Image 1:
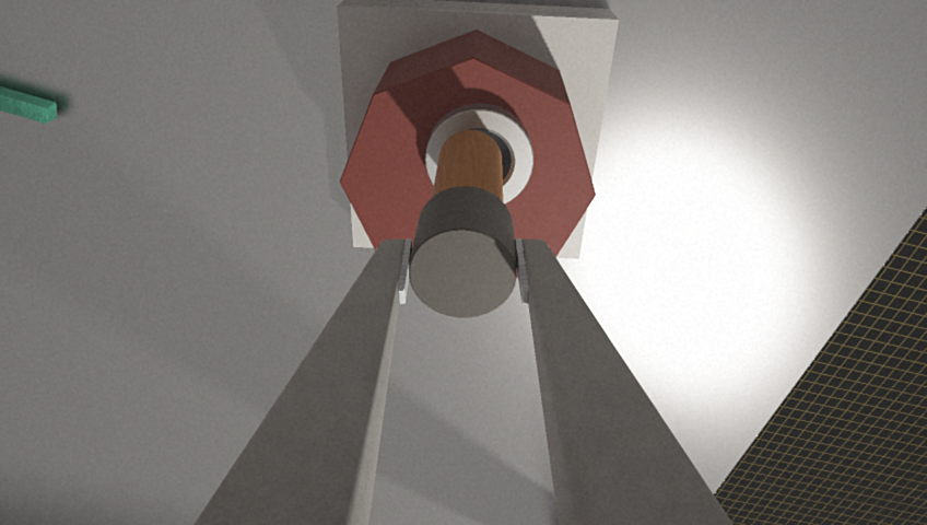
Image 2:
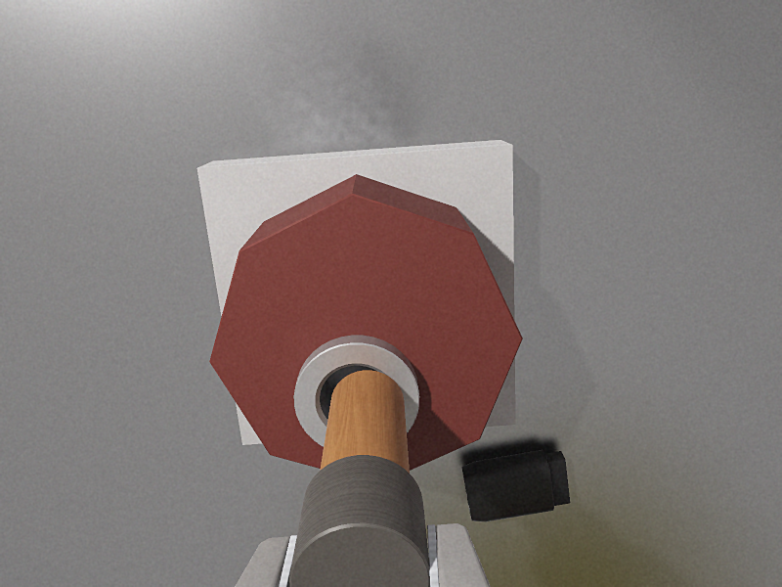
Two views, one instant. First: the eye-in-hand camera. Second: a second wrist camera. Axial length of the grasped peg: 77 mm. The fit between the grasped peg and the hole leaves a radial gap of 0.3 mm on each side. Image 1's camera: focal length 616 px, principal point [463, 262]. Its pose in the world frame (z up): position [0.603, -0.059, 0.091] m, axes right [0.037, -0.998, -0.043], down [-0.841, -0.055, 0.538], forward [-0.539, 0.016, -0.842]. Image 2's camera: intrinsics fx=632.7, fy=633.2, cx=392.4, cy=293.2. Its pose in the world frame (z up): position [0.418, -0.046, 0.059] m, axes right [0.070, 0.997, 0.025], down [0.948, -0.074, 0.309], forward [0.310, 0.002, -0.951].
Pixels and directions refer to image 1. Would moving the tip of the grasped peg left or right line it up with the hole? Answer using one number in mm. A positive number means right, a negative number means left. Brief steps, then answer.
Leading end at [470, 160], hole at [479, 162]
Gap along the axis ≈ 0.2 mm
Pushed straight in, it lands at [470, 159]
Its miss has a component of 9.1 px left
Scale that way ≈ 2.7 px/mm
Offset = 9.1 / 2.7 = 3.4 mm
Answer: 3.4
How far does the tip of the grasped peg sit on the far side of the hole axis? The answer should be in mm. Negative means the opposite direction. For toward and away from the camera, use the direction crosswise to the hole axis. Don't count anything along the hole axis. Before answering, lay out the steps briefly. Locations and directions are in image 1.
Image 1: leading end at [470, 160], hole at [479, 162]
Image 2: leading end at [367, 403], hole at [356, 401]
Let g be the gap along the axis, d the offset away from image 1's camera, and s the offset to the right in image 1
s ≈ -3.4 mm
In image 1 it looks -0.7 mm out along the axis: 0.4 g + 0.92 d + 0.02 s = -0.7
In image 2 it looks 0.4 mm out along the axis: 0.47 g - 0.88 d + 0.11 s = 0.4
Solving: g = 0.2 mm, d = -0.8 mm
Answer: -0.8
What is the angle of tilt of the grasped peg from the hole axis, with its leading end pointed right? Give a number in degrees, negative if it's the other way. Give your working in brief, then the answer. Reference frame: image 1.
Leading end at [470, 160]
50 mm back along its center line: [465, 226]
If it were straight, that would be at [464, 226]
The difference has a component of 1.0 px right
At about 3.32 px/mm, that's 1.0 / 3.32 = 0.3 mm
Its back end leans asin(0.3 / 50) = 0° that way
Answer: 0
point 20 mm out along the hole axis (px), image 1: [478, 185]
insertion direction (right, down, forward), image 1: [0.04, -0.54, 0.84]
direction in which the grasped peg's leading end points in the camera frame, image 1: [0.04, -0.54, 0.84]
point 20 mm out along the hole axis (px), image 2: [354, 434]
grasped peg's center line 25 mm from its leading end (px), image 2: [365, 445]
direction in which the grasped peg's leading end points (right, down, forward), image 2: [-0.02, -0.31, 0.95]
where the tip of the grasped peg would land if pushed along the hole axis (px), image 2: [367, 403]
